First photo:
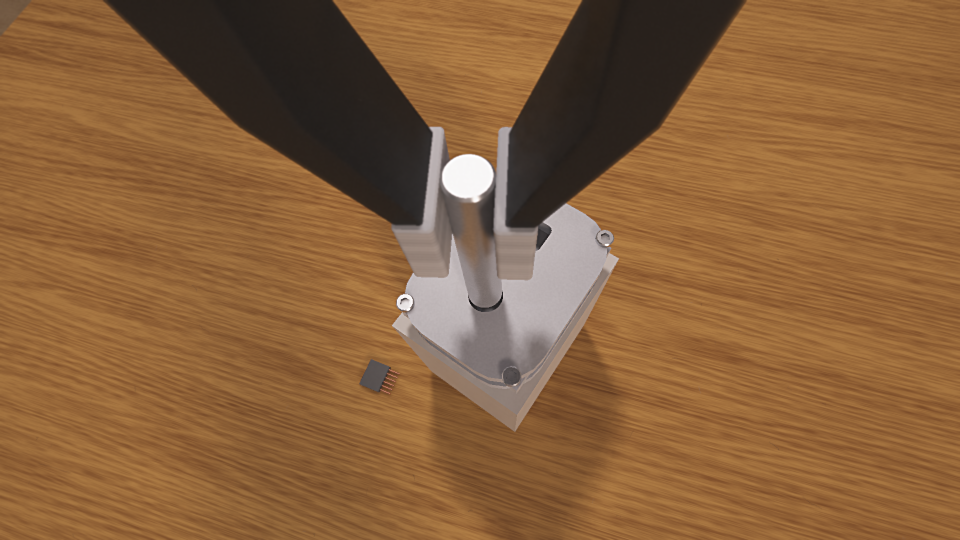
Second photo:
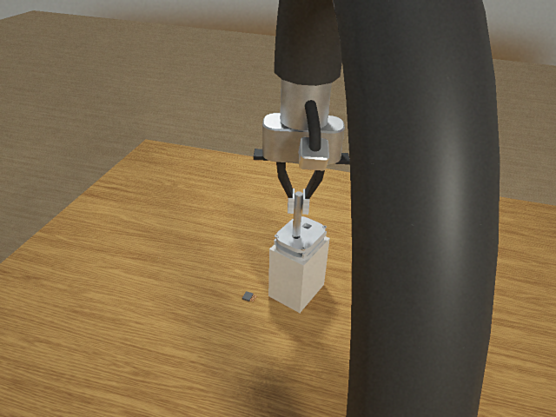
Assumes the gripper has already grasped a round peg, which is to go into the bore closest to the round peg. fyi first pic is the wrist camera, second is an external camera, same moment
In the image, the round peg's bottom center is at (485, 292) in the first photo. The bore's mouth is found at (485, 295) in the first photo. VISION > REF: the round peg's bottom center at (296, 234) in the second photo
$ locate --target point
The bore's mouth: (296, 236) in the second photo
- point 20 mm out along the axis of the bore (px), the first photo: (482, 275)
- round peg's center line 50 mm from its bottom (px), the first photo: (475, 227)
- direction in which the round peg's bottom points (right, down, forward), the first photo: [0.05, 0.37, 0.93]
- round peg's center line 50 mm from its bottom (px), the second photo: (298, 207)
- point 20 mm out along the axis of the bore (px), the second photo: (296, 225)
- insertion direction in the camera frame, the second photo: [-0.03, 0.82, 0.57]
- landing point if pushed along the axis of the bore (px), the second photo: (296, 236)
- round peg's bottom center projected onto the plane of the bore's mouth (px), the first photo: (485, 295)
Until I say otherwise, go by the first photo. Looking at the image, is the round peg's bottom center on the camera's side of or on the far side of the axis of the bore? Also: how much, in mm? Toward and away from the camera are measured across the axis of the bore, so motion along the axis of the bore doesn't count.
0 mm
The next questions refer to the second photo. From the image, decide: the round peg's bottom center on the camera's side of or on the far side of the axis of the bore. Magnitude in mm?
0 mm
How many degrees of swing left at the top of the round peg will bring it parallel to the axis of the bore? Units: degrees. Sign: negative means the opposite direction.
0.0
